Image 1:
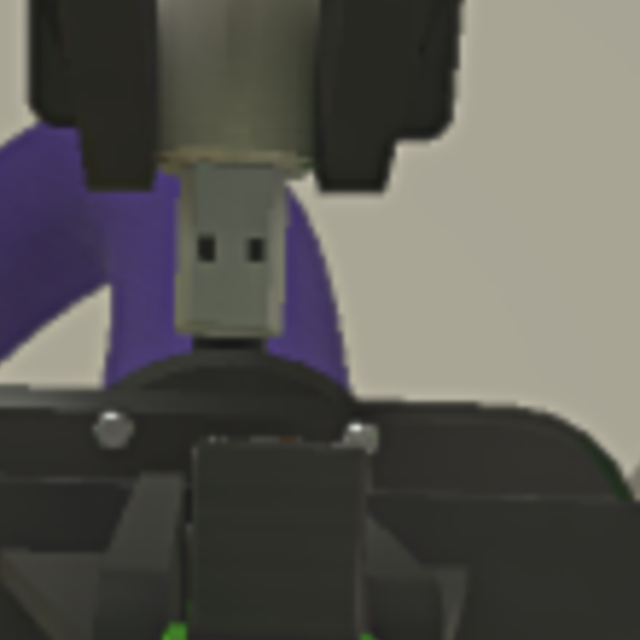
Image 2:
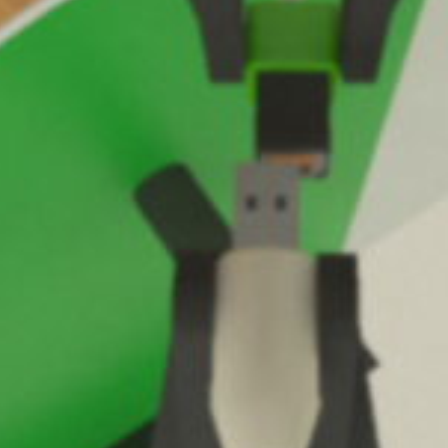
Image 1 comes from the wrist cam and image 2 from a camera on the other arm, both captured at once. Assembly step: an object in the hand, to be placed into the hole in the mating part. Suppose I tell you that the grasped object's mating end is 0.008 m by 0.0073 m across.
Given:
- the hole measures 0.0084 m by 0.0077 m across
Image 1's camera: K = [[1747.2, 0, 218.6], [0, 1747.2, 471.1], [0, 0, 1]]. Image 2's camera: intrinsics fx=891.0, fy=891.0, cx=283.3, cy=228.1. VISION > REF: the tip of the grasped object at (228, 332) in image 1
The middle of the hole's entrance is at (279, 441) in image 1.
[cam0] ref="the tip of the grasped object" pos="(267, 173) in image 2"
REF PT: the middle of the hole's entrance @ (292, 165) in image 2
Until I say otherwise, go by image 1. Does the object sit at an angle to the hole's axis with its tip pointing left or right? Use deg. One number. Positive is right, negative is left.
0
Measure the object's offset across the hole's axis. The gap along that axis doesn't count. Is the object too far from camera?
Yes
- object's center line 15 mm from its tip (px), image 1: (235, 130)
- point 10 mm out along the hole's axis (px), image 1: (285, 288)
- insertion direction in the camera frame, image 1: [-0.04, 1.00, 0.03]
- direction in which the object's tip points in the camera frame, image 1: [-0.04, 1.00, -0.01]
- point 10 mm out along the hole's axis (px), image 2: (292, 230)
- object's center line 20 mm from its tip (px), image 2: (265, 325)
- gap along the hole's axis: 8 mm
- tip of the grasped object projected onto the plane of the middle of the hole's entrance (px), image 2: (267, 118)
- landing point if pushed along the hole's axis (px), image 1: (224, 437)
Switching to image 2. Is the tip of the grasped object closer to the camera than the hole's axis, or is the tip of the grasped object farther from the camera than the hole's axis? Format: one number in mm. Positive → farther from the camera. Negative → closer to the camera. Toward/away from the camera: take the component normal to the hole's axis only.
-15
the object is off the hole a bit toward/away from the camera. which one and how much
toward, 15 mm
